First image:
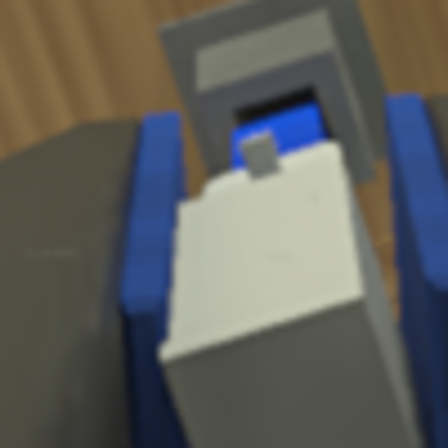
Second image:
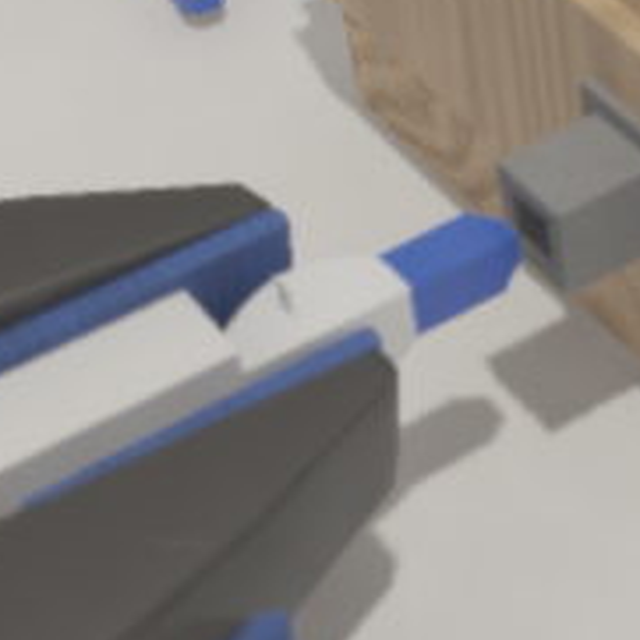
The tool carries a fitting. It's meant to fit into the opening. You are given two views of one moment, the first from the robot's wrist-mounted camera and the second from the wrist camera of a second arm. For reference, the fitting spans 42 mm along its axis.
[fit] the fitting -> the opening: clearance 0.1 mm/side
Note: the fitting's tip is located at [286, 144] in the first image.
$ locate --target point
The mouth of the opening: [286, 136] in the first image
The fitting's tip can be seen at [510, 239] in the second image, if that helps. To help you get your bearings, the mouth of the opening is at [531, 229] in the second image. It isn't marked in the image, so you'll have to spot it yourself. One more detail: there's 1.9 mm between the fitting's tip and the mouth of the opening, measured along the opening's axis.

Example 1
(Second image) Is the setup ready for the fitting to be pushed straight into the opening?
Yes. It's lined up and straight, so push it straight in.
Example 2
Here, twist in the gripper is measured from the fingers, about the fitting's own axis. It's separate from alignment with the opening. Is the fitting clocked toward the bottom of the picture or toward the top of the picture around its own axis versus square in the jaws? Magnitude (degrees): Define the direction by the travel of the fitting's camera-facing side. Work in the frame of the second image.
14 degrees up
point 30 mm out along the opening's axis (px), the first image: [302, 336]
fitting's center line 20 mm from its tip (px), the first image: [296, 270]
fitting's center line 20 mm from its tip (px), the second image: [274, 358]
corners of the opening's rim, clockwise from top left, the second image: [510, 188], [547, 221], [553, 270], [516, 237]
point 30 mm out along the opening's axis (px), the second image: [170, 411]
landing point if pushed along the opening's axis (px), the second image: [531, 228]
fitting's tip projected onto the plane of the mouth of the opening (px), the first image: [285, 134]
